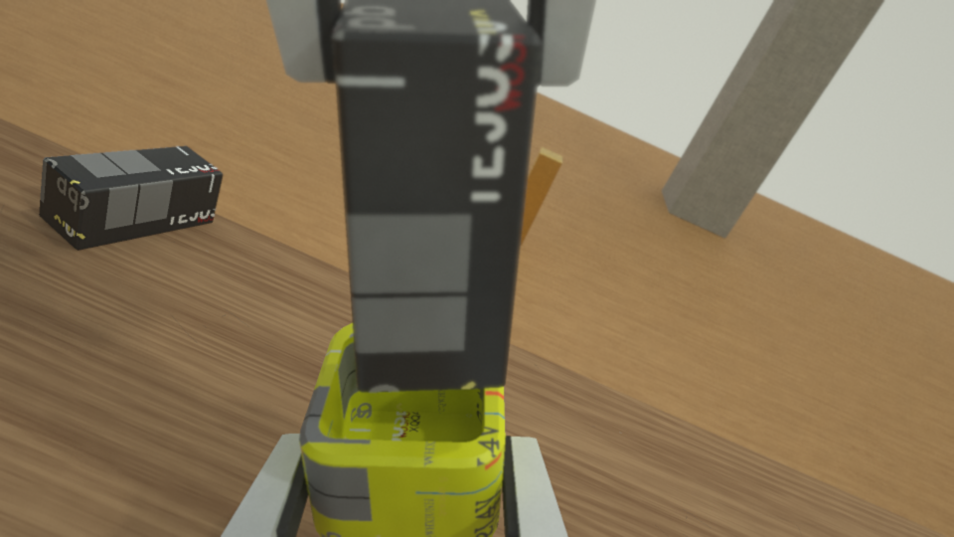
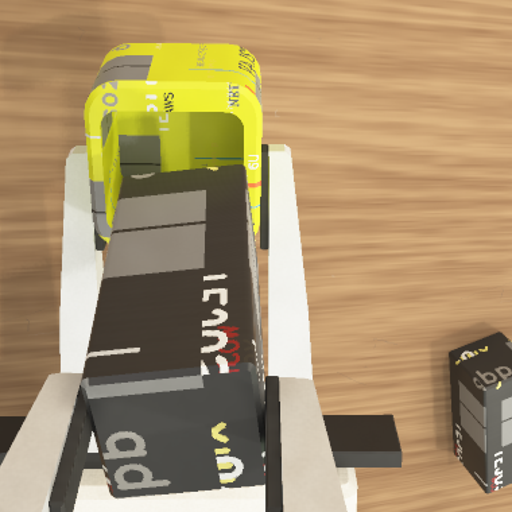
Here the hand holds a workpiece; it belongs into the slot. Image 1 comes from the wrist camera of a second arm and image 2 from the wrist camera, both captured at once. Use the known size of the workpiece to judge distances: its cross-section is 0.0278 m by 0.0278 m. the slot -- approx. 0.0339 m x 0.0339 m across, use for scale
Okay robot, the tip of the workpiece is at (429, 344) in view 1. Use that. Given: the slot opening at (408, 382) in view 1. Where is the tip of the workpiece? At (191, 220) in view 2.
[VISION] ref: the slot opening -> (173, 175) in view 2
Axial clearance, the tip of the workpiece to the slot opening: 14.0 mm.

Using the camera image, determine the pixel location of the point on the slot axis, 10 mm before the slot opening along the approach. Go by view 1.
(407, 347)
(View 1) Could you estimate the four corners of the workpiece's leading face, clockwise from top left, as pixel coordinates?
(367, 307), (485, 305), (501, 387), (362, 392)
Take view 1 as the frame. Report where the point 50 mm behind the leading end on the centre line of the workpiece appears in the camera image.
(433, 106)
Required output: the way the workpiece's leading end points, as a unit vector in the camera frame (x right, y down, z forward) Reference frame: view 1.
[-0.05, 0.83, 0.55]
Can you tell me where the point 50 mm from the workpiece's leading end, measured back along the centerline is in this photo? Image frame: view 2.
(182, 375)
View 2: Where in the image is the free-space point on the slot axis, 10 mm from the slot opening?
(170, 196)
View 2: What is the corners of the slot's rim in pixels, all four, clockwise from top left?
(98, 110), (244, 112), (242, 235), (107, 233)
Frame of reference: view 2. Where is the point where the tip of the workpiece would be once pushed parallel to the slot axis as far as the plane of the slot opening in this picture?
(194, 189)
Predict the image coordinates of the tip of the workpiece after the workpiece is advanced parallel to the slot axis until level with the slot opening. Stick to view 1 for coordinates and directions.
(430, 395)
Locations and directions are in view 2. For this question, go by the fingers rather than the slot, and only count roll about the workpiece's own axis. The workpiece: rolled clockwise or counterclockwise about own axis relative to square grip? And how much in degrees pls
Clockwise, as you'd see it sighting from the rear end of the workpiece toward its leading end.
counterclockwise, 7°
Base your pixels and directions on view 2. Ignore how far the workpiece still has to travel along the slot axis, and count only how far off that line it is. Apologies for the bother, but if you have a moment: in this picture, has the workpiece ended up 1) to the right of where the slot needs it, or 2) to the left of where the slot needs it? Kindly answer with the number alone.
1
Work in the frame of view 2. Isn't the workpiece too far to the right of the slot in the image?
Yes
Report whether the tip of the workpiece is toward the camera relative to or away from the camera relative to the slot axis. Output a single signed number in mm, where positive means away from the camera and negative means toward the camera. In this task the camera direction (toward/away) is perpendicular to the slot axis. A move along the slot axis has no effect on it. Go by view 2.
3
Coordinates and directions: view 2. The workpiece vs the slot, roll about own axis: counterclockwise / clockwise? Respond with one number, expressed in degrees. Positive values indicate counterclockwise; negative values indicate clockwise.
7
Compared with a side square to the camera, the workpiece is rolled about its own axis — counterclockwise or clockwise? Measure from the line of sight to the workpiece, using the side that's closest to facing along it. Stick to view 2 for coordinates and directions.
counterclockwise
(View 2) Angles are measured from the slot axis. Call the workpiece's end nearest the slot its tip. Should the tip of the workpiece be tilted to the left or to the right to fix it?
The tip should be tilted to the right.
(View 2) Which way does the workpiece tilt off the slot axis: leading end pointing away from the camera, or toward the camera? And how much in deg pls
toward, 1°
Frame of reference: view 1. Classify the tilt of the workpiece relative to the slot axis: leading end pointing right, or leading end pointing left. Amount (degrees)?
left, 1°
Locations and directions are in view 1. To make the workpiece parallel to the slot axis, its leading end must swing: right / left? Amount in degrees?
right, 1°
